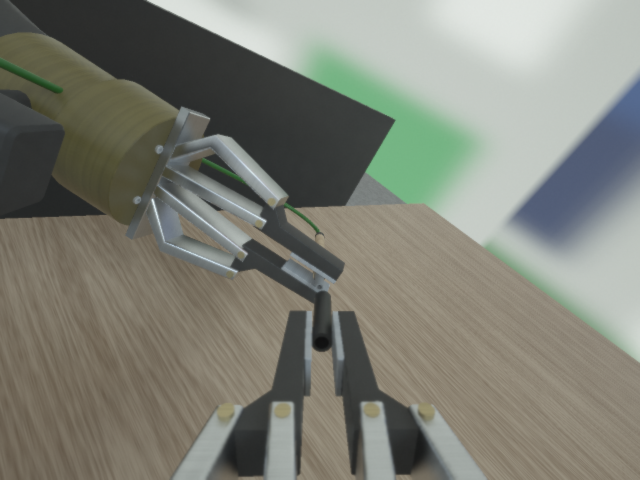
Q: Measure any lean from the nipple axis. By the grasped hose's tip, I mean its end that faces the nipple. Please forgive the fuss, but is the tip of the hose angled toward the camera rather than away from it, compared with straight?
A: No

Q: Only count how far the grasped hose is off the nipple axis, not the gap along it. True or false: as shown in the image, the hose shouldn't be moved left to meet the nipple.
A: False

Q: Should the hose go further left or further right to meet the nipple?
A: left

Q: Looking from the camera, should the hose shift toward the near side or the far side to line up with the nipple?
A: Near side

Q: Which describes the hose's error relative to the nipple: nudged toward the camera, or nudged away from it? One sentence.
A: It's nudged away from the camera.
